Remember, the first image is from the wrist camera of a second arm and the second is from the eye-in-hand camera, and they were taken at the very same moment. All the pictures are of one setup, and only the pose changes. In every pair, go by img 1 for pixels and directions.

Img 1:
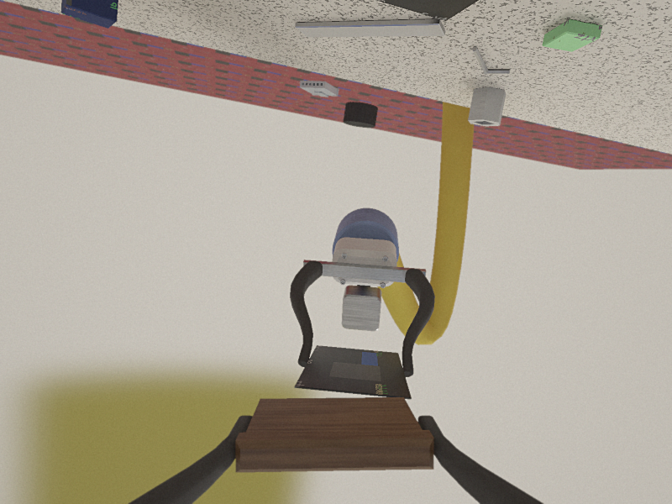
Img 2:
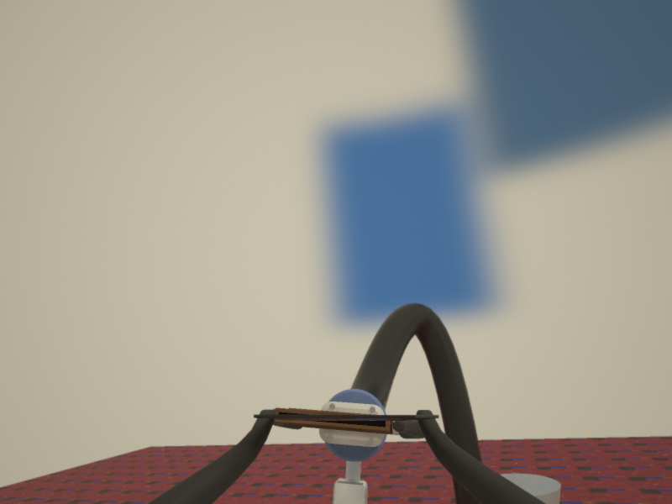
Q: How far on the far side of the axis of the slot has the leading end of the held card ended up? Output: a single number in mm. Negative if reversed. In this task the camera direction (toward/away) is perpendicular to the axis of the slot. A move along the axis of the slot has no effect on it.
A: 1
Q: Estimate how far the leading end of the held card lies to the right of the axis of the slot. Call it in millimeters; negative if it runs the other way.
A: 9

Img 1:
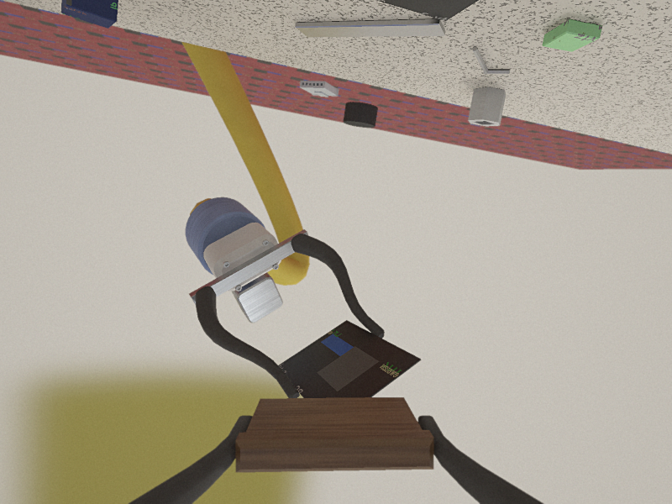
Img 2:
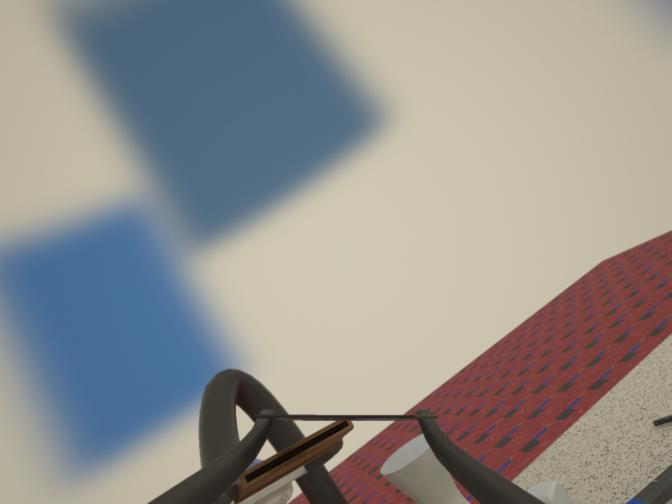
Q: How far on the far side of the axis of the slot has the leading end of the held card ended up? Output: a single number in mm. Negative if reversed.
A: 5
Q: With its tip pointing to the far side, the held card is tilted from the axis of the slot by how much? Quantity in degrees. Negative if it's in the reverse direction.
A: 9
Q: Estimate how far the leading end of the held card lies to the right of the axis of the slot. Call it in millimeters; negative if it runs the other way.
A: 21

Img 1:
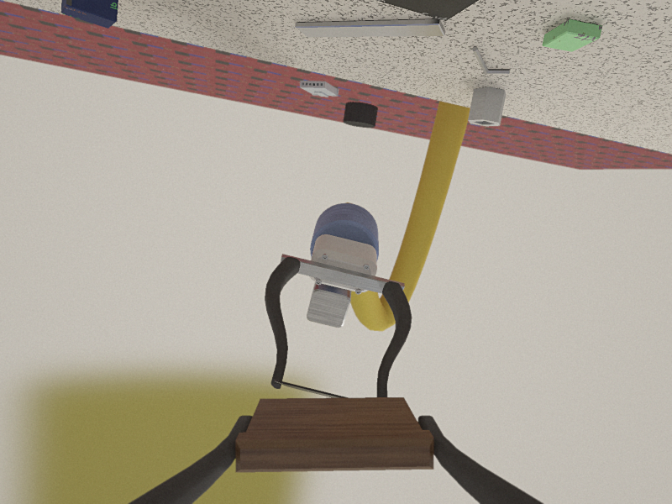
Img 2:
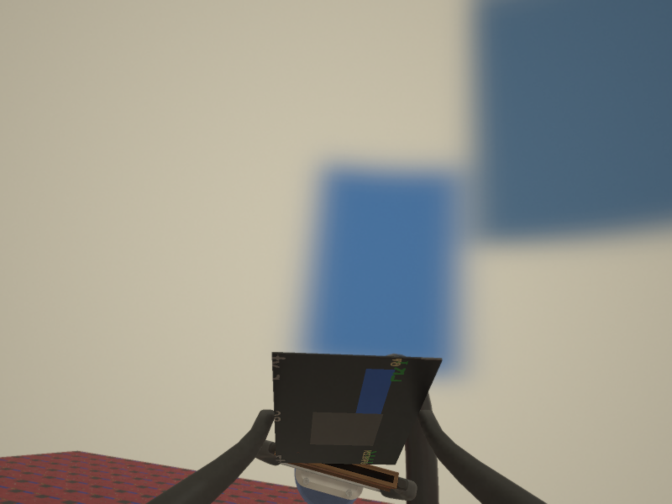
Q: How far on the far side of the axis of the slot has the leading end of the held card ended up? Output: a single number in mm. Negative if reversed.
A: 0
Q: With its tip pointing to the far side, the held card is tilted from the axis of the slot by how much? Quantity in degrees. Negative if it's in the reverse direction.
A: -19
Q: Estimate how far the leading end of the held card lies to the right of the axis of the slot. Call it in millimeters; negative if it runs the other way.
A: 0

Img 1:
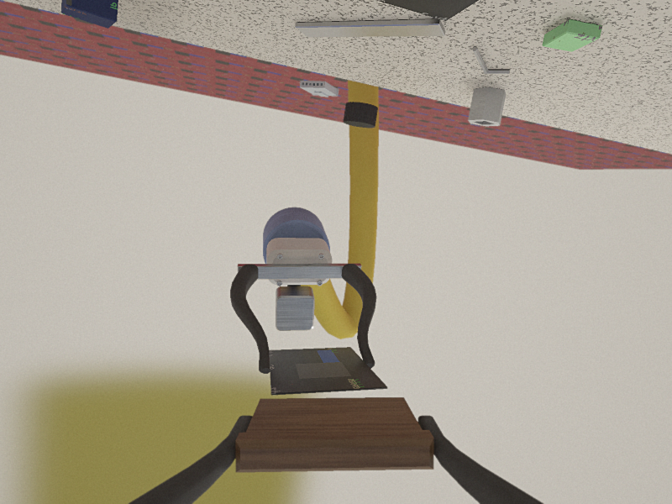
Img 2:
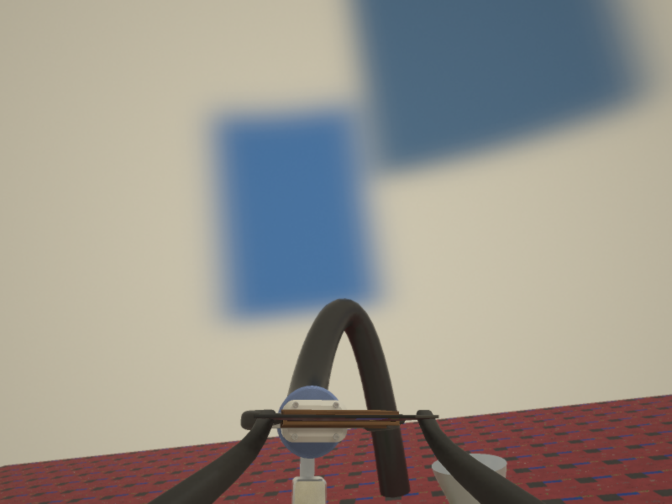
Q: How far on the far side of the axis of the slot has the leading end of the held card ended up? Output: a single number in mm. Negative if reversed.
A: -1
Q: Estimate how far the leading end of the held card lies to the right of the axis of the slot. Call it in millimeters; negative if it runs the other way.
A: 0
